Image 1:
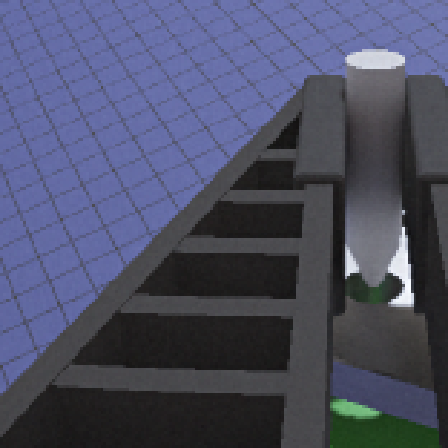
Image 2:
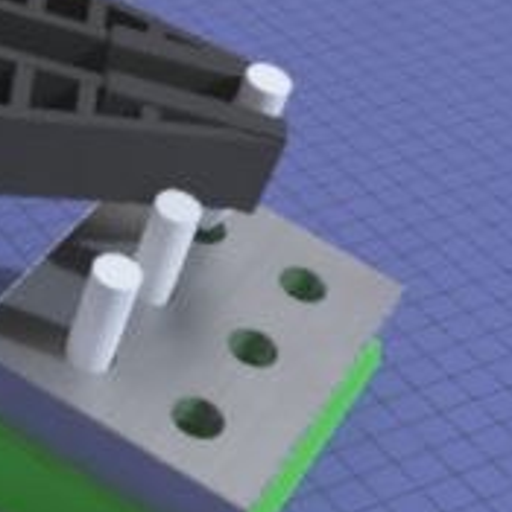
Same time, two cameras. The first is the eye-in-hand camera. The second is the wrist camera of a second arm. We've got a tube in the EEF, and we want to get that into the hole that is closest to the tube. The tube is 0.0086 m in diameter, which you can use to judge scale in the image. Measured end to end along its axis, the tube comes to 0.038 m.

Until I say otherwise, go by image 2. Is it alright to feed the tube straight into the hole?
Yes. It's lined up and straight, so slide it straight in.

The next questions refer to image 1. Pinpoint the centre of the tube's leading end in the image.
(373, 283)

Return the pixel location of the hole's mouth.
(373, 285)

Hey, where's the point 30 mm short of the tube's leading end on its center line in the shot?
(375, 111)

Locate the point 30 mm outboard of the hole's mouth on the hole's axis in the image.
(377, 115)

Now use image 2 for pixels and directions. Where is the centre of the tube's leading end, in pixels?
(204, 226)

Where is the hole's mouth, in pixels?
(202, 226)

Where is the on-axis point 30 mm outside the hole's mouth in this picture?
(247, 112)

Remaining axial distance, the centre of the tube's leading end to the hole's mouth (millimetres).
0.2 mm

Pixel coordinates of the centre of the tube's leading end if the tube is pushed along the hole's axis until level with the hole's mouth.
(203, 227)

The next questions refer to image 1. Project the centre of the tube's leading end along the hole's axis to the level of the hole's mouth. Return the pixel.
(373, 284)
